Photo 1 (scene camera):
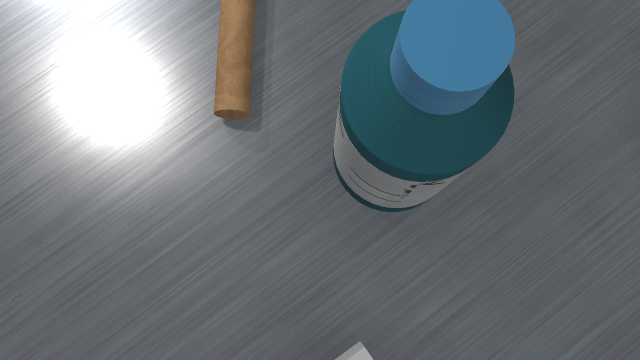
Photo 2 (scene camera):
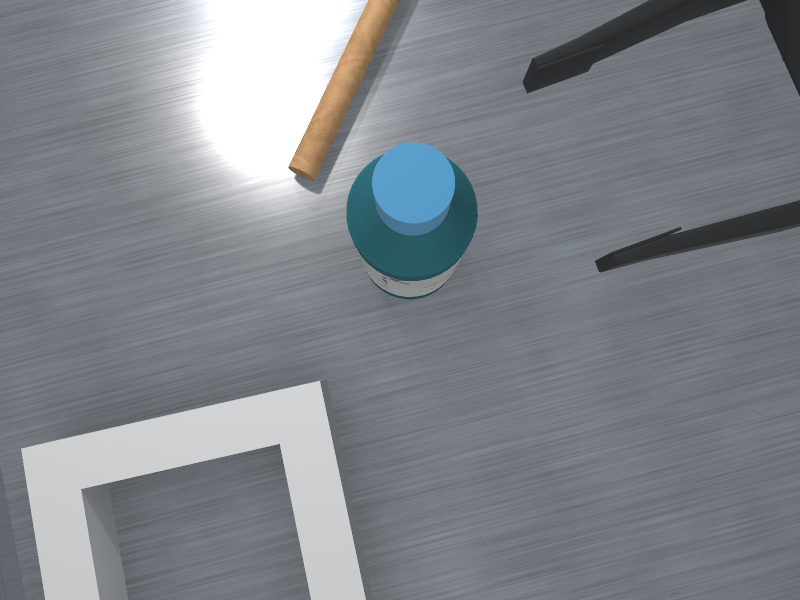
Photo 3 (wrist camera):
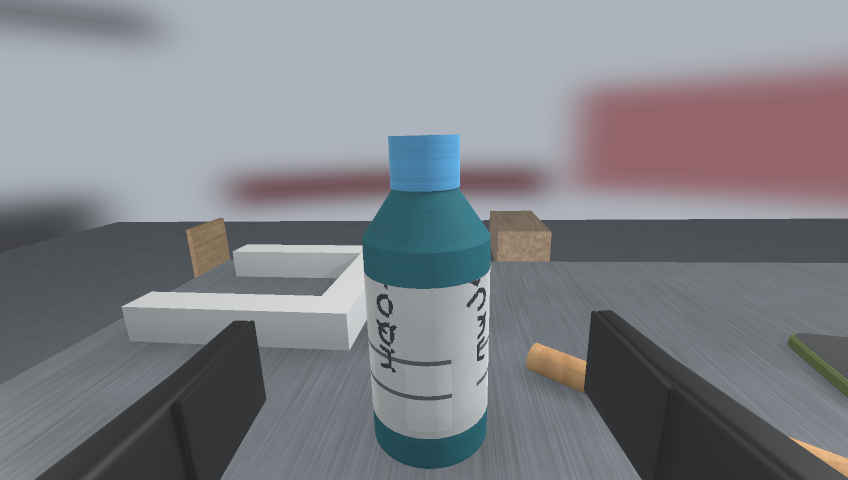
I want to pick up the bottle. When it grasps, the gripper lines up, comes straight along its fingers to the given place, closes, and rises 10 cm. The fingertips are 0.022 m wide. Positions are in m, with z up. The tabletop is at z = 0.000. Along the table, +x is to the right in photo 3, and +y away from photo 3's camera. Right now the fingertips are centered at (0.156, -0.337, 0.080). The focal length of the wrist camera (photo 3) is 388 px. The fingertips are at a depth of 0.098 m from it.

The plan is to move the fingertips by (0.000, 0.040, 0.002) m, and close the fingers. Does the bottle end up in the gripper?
No
